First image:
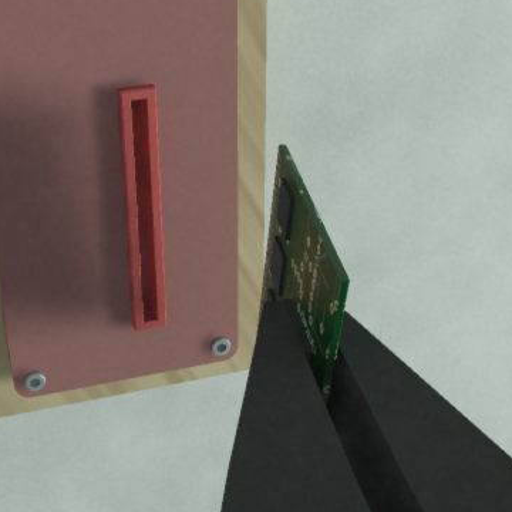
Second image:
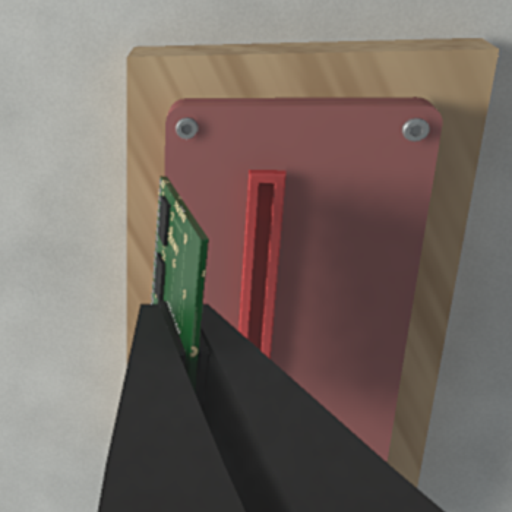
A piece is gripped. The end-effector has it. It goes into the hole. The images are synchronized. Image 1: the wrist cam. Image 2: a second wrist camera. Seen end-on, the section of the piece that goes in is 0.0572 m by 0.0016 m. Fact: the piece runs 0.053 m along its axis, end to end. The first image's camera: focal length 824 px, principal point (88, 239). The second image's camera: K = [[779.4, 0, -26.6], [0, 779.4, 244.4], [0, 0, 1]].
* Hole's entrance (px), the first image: (145, 217)
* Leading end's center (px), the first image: (269, 254)
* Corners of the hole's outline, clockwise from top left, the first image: (130, 100), (146, 98), (157, 320), (143, 322)
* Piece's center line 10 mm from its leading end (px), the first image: (277, 278)
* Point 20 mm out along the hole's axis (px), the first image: (169, 250)
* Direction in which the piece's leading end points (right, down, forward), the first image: [0.01, -0.52, 0.85]
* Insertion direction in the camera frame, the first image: [-0.21, -0.40, 0.89]
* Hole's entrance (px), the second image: (258, 289)
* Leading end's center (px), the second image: (155, 286)
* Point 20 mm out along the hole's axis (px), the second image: (260, 325)
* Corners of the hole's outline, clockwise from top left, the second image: (258, 183), (274, 183), (258, 384), (244, 382)
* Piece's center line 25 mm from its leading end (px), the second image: (169, 325)
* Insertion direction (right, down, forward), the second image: [0.30, -0.40, 0.87]
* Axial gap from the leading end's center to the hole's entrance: 17 mm
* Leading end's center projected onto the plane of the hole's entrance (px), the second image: (161, 259)
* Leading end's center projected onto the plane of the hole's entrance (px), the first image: (242, 227)
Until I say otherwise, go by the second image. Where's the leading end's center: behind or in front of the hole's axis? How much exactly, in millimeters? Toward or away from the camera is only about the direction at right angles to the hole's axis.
6 mm in front
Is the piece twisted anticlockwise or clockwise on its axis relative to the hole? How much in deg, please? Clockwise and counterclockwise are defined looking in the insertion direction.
3° clockwise
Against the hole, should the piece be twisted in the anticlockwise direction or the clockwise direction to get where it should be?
anticlockwise
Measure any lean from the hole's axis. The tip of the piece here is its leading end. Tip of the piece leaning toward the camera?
No
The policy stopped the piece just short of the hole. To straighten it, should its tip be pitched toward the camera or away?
Its tip should be pitched toward the camera.
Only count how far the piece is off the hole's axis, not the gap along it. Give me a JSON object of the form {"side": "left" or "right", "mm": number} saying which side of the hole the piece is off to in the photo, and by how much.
{"side": "left", "mm": 26}
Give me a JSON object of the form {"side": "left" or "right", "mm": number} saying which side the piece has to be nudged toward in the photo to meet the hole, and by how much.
{"side": "right", "mm": 26}
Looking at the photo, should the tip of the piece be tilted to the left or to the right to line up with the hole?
To the right.
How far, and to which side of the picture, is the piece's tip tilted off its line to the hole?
12° to the left
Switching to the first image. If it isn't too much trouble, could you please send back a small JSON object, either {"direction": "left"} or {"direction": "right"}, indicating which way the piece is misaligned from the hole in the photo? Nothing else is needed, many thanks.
{"direction": "right"}
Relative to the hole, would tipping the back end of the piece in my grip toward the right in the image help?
Yes
